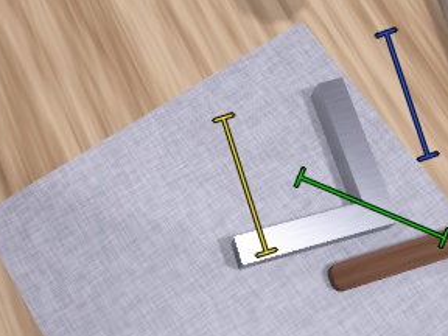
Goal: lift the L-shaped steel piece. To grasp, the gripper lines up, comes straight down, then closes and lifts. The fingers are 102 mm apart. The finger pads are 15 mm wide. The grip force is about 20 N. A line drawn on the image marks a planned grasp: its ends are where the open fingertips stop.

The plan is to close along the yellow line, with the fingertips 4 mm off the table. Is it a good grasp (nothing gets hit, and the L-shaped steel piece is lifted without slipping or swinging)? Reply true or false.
false
